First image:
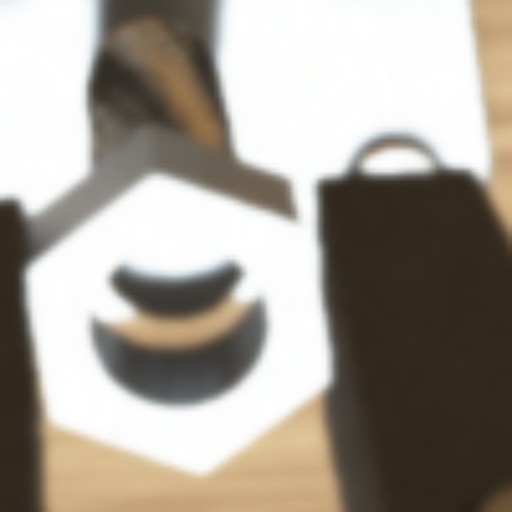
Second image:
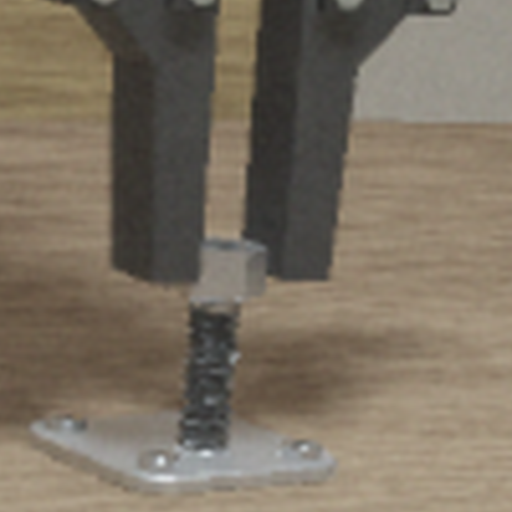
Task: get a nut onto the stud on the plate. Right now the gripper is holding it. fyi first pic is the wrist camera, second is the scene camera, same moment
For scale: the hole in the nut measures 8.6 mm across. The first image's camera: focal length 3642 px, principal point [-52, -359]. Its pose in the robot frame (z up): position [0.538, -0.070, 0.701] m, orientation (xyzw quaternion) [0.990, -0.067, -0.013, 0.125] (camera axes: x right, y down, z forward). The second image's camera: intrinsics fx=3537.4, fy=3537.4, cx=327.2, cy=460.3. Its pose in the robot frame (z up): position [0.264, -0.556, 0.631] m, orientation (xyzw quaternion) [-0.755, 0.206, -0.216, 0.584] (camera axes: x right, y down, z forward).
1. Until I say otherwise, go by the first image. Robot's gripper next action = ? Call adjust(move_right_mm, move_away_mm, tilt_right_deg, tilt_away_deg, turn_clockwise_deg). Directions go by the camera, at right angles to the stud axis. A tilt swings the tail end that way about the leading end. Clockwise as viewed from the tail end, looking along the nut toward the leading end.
adjust(0.2, 0.0, 0, 0, 0)
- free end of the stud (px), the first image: [174, 251]
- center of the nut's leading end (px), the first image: [171, 263]
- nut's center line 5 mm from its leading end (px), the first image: [177, 309]
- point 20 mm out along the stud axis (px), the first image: [198, 444]
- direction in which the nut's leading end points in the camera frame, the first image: [0.01, -0.25, 0.97]
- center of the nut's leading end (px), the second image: [214, 291]
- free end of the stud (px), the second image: [214, 301]
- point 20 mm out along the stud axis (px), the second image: [225, 162]
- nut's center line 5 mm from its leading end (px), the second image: [216, 256]
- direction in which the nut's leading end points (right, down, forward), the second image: [-0.09, 0.97, 0.23]
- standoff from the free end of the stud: 1 mm
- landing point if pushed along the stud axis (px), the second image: [213, 301]
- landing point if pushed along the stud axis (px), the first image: [170, 251]

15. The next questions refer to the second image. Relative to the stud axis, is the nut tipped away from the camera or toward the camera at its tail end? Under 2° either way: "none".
none
